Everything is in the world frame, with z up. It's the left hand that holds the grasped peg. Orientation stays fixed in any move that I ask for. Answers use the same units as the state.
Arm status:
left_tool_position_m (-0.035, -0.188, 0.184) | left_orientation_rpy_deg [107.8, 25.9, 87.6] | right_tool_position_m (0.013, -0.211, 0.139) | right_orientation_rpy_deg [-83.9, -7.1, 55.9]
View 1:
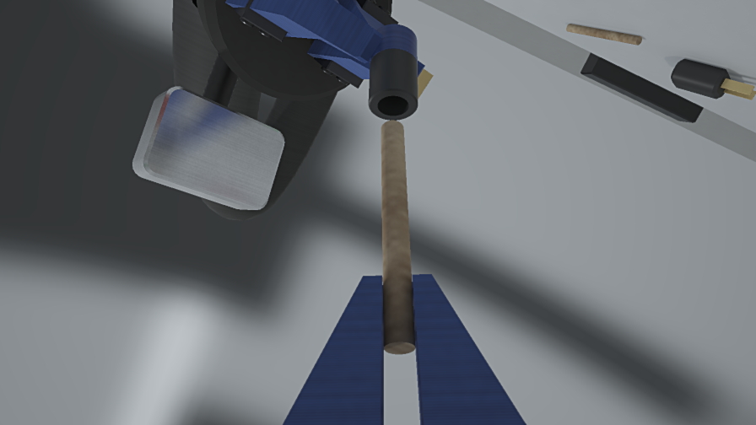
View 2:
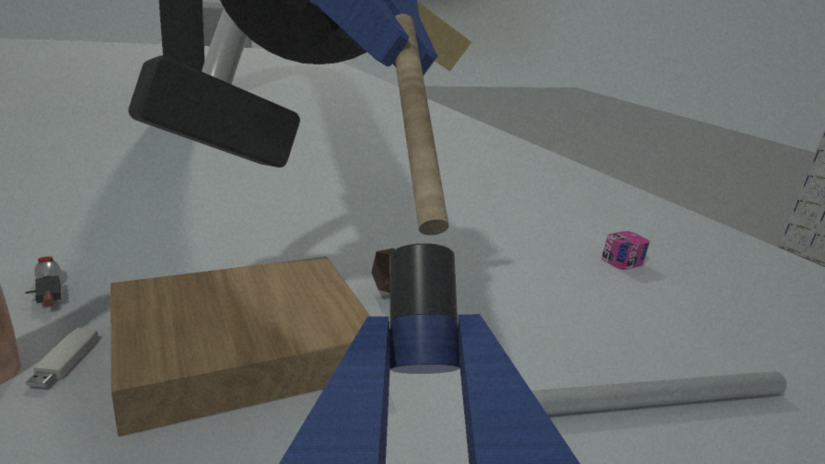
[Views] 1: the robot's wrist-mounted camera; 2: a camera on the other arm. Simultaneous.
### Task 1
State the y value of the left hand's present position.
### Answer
-0.188
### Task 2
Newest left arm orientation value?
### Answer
[107.8, 25.9, 87.6]
